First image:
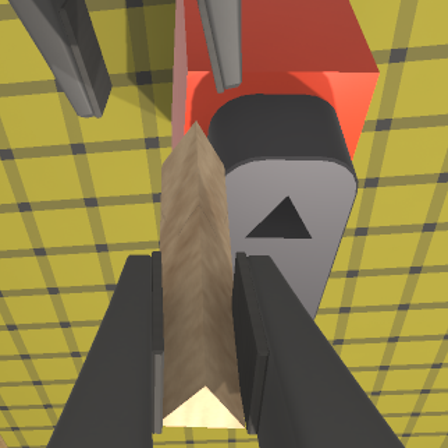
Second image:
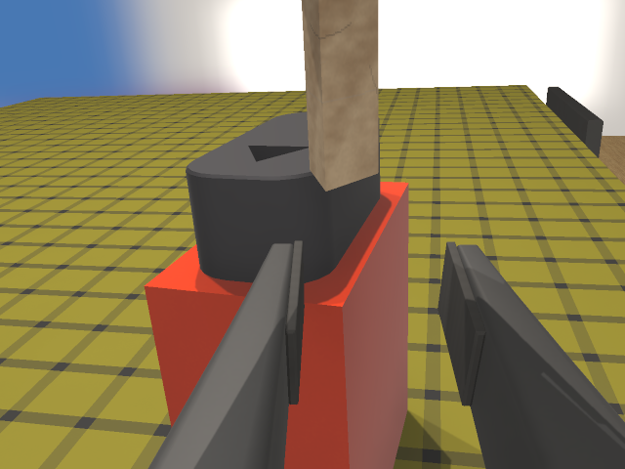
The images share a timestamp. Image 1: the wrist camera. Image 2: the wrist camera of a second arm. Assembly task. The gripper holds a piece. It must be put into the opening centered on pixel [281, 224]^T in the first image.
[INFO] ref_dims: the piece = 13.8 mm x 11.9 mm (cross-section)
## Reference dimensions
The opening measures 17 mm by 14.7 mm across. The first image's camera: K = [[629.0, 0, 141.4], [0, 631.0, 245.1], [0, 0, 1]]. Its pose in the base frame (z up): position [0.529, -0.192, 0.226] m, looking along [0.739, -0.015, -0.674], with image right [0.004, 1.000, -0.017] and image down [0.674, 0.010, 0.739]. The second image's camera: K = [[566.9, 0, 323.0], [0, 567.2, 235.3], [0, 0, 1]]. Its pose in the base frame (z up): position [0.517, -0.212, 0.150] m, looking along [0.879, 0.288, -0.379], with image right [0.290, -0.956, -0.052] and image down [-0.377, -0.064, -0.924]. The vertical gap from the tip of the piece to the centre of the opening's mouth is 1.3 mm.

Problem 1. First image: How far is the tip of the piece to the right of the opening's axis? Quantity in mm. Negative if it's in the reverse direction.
-18

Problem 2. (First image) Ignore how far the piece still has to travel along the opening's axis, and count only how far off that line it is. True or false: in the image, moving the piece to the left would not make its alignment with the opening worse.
False

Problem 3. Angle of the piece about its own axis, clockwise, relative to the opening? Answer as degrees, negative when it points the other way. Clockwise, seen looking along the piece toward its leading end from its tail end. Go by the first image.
0

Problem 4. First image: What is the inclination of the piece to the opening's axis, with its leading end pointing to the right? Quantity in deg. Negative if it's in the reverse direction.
+1

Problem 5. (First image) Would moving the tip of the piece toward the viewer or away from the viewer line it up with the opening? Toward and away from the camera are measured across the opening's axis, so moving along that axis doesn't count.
Away

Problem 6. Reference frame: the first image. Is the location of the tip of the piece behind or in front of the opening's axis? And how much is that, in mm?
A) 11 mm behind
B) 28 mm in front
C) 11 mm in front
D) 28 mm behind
B

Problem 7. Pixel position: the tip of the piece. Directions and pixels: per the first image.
[193, 150]

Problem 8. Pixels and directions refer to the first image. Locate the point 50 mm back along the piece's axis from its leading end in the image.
[199, 343]

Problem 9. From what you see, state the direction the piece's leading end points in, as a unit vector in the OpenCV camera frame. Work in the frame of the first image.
[0.04, -0.73, 0.69]

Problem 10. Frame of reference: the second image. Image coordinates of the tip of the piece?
[337, 177]

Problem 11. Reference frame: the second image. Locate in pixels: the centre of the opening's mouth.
[272, 151]

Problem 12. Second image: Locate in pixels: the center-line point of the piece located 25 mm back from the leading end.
[333, 38]

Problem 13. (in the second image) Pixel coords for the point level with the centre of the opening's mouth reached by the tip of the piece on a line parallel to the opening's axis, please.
[338, 184]

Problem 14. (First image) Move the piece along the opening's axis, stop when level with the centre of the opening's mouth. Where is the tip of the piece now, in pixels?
[193, 147]
